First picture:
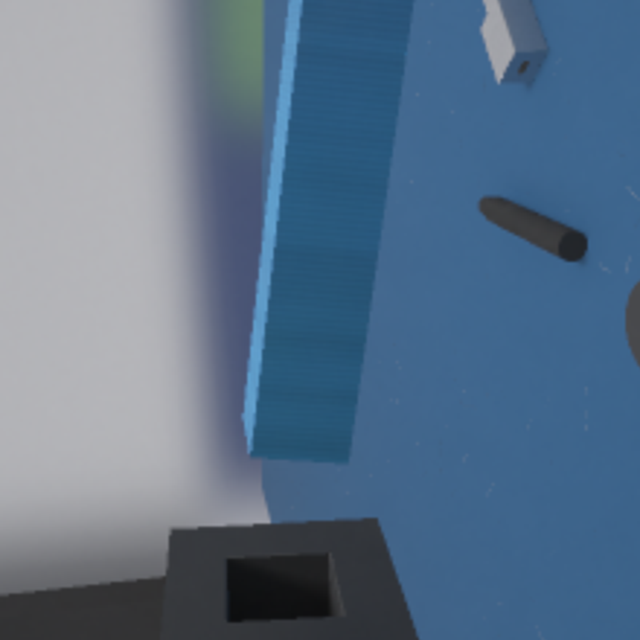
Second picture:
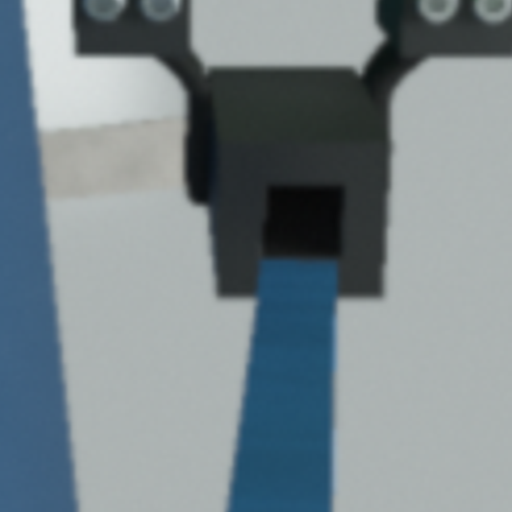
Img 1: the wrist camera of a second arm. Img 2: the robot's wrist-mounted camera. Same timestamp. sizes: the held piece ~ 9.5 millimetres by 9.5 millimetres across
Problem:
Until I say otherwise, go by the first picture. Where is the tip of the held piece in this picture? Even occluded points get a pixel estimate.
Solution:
x=293, y=439
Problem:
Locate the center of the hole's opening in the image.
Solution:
x=281, y=584
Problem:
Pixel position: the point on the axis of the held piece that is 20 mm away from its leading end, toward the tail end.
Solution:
x=317, y=245
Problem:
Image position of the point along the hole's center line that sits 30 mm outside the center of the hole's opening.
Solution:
x=270, y=296
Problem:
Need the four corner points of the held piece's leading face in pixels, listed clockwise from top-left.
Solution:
x=243, y=417, x=332, y=423, x=348, y=464, x=250, y=457
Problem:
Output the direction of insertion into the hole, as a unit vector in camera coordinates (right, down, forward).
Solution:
[0.05, 0.97, 0.24]
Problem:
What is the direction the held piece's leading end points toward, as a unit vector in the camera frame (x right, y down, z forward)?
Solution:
[-0.10, 0.97, 0.23]
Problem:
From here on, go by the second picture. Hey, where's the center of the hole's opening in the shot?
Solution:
x=302, y=222
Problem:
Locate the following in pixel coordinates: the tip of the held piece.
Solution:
x=299, y=294
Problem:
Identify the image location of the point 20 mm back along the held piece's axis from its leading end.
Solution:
x=292, y=380
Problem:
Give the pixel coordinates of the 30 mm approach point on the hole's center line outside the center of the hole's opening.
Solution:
x=333, y=333
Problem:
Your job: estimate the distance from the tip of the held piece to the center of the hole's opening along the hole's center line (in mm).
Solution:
14
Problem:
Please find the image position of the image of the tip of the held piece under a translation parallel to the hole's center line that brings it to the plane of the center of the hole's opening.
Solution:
x=287, y=246
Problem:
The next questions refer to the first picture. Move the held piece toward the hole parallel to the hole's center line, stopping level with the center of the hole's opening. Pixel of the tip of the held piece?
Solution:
x=297, y=562
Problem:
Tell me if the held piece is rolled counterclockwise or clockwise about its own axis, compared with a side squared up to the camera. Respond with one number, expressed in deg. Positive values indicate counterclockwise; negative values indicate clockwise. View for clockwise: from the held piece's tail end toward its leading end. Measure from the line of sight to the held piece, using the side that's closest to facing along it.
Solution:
10
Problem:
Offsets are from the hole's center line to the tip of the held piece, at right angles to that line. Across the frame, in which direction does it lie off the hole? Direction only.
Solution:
right
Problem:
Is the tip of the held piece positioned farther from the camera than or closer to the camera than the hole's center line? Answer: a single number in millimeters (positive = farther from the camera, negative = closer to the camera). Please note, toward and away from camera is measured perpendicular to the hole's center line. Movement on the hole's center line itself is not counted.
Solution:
4
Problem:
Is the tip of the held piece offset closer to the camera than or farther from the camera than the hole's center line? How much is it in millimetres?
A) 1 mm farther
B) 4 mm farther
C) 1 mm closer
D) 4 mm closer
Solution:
B
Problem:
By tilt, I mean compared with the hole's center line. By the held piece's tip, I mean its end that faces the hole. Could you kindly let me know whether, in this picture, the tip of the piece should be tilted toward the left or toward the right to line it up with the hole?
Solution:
The tip should be tilted toward the right.
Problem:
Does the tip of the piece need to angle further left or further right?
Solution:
Further right
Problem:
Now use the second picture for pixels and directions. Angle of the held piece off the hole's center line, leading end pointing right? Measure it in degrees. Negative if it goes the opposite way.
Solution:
8
